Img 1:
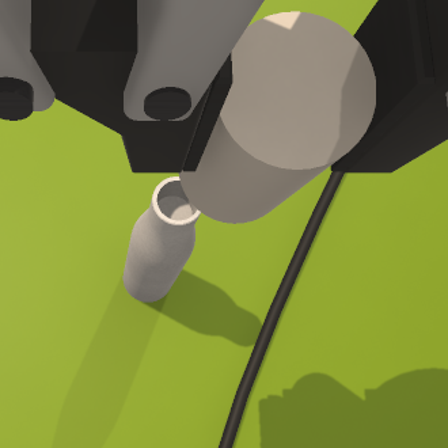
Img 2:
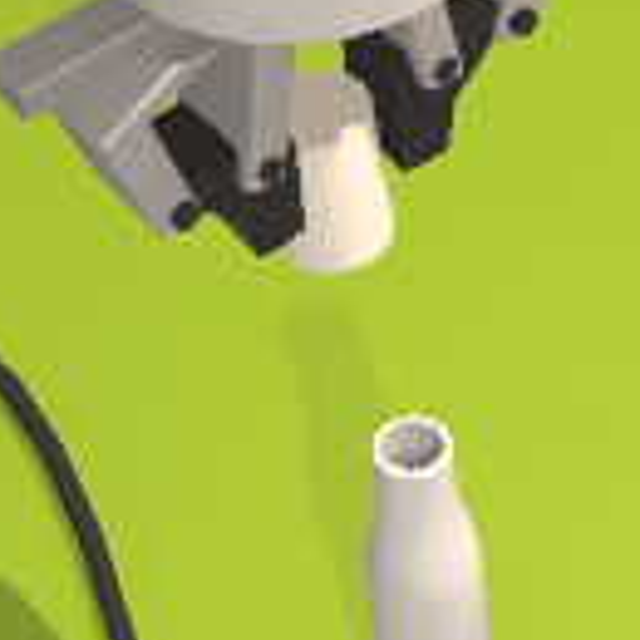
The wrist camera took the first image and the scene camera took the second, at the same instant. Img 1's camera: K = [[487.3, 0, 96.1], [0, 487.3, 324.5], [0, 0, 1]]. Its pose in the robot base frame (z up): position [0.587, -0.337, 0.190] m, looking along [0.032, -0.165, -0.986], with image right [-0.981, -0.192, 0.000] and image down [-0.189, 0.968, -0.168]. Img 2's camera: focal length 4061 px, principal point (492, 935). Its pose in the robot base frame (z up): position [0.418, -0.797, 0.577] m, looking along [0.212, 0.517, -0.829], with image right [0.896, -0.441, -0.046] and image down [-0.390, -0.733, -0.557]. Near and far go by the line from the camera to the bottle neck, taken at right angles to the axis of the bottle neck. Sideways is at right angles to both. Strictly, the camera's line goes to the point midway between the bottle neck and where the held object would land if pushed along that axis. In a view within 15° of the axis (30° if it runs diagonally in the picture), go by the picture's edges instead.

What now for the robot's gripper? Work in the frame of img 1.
Tilt the grasped cap's top 3° left and 6° away from the camera, pivoting on its bottom. Move the grasped cap 7.3 mm left and 10.4 mm away from the camera. Then push it straight on.
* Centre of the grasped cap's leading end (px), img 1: (234, 168)
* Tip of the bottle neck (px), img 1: (178, 200)
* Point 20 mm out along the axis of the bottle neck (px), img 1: (194, 160)
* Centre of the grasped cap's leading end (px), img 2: (336, 234)
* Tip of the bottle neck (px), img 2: (411, 446)
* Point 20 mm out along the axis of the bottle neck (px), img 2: (403, 363)
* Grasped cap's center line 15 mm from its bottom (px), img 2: (321, 159)
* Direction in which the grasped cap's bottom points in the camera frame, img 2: [0.13, 0.63, 0.77]
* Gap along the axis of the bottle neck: 40.5 mm
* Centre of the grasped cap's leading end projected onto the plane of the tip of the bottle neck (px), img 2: (355, 407)
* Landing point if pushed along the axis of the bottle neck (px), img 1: (188, 248)

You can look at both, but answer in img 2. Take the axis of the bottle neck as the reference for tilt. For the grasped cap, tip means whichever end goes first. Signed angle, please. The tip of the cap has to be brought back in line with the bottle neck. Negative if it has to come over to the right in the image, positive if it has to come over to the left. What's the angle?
4°
